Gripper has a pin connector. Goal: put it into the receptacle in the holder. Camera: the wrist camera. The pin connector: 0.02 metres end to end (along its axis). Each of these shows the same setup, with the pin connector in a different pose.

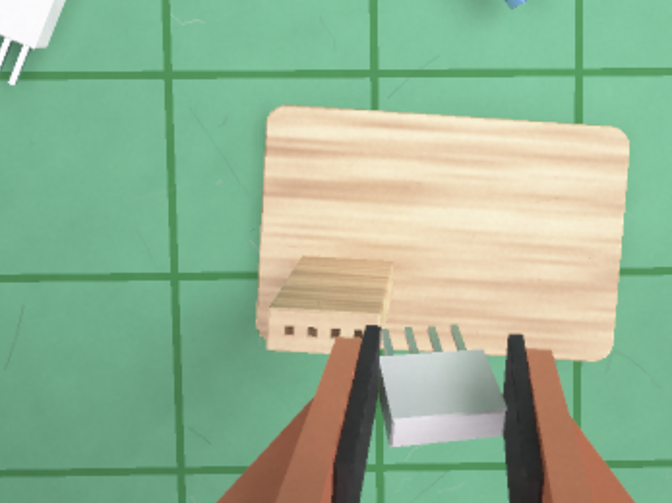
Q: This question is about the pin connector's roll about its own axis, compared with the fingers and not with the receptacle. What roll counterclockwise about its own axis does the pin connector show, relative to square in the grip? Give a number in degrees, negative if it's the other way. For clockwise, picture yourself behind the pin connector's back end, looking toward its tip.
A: -2

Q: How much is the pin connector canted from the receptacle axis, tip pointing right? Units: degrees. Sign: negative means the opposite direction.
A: -17

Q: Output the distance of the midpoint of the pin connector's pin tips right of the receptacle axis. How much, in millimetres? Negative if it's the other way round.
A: 13.9

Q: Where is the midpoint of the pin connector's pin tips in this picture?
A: (419,329)

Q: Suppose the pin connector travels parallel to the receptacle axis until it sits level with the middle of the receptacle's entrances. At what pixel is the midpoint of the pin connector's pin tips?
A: (420,319)

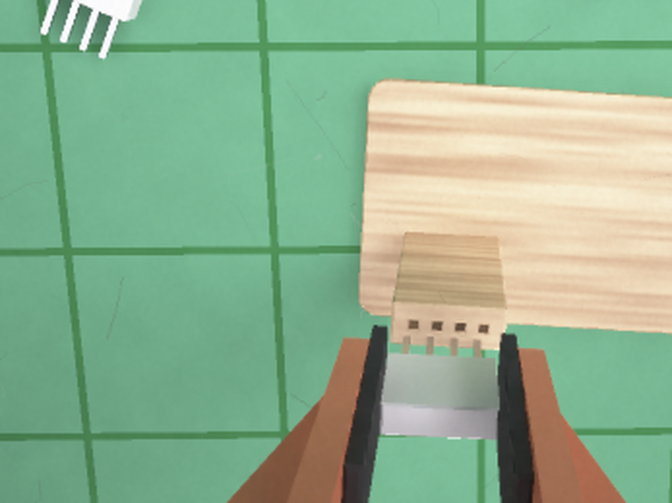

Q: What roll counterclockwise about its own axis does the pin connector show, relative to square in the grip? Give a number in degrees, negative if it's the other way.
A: 0

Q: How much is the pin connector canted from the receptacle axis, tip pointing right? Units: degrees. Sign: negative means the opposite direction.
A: 0

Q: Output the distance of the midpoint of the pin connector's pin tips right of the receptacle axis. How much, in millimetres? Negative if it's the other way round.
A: -0.9

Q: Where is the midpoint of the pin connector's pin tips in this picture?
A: (442,340)

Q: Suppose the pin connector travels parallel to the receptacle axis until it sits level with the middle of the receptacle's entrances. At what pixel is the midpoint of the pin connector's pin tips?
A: (442,337)
